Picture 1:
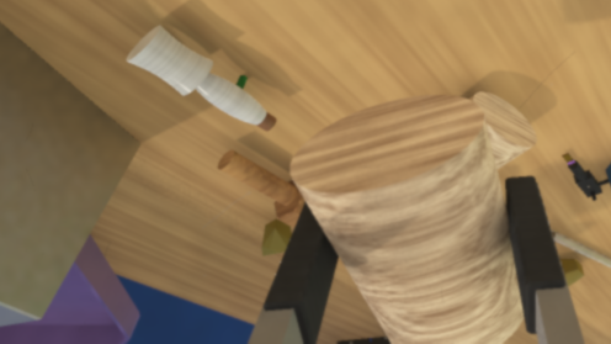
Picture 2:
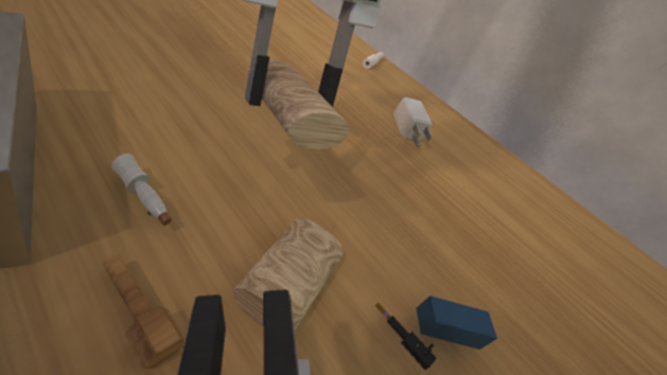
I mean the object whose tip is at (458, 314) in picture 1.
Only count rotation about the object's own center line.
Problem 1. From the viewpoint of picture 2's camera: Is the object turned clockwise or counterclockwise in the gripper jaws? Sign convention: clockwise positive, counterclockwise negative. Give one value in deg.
7

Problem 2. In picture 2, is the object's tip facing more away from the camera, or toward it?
toward

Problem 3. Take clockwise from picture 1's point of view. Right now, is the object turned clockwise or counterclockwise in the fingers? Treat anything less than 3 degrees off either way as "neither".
counterclockwise
